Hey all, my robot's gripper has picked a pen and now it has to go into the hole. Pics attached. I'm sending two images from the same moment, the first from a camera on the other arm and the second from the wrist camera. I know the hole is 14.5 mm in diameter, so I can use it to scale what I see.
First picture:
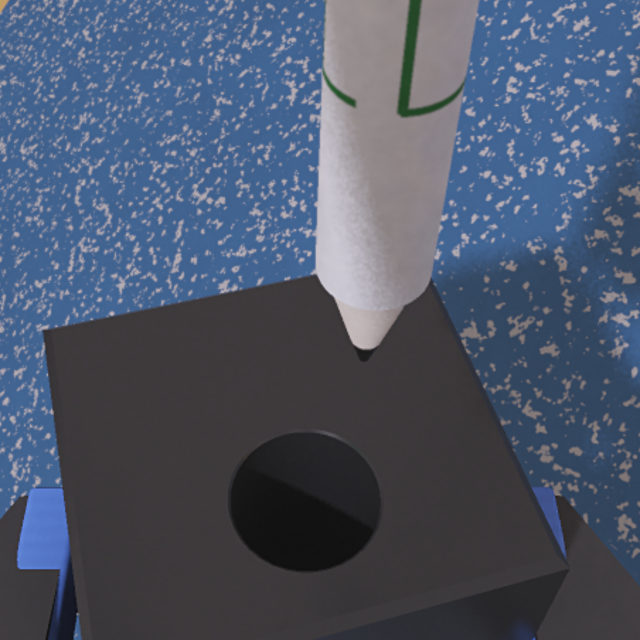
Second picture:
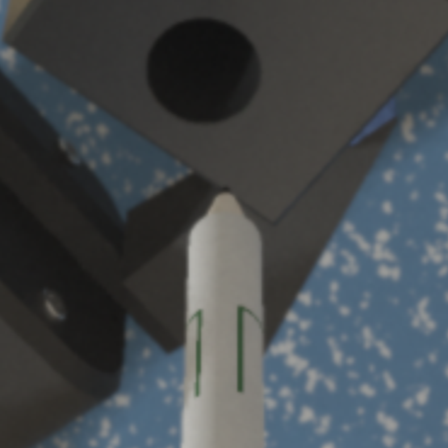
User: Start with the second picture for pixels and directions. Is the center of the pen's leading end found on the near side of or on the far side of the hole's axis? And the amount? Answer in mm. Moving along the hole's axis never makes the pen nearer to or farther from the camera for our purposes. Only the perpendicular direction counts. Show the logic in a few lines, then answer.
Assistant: The second picture: leading end at (225, 189), hole at (203, 72)
The first picture: leading end at (363, 357), hole at (305, 496)
Let g be the gap along the axis, d the offset away from the second picture's camera, and s the offset to the right in the second picture
s ≈ 3.0 mm
In the second picture it looks 13.2 mm out along the axis: 0.47 g + 0.88 d - 0.01 s = 13.2
In the first picture it looks 10.9 mm out along the axis: 0.46 g - 0.52 d + 0.72 s = 10.9
Solving: g = 22.4 mm, d = 3.0 mm
Final answer: 3.0 mm to the far side

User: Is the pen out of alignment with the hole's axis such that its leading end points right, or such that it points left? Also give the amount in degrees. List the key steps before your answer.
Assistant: Leading end at (225, 189)
30 mm back along its center line: (224, 341)
If it were straight, that would be at (224, 342)
The difference has a component of 0.2 px left
At about 9.28 px/mm, that's 0.2 / 9.28 = 0.0 mm
Its tail end leans asin(0.0 / 30) = 0° that way
Final answer: 0 deg

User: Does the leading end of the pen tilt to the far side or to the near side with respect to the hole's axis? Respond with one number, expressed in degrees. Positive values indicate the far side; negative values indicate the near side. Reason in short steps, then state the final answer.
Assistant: If it were straight, the pen would be seen about 32° from end-on
It's seen about 32° from end-on
Its tail end leans 32 - 32 = 0°
Final answer: 0
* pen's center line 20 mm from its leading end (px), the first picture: (382, 177)
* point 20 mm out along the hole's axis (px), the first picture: (310, 379)
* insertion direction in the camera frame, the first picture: [-0.01, 0.67, 0.74]
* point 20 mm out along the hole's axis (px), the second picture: (201, 156)
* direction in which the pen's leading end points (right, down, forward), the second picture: [-0.01, -0.72, 0.69]
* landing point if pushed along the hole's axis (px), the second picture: (226, 94)
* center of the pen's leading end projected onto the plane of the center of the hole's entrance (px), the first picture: (349, 491)
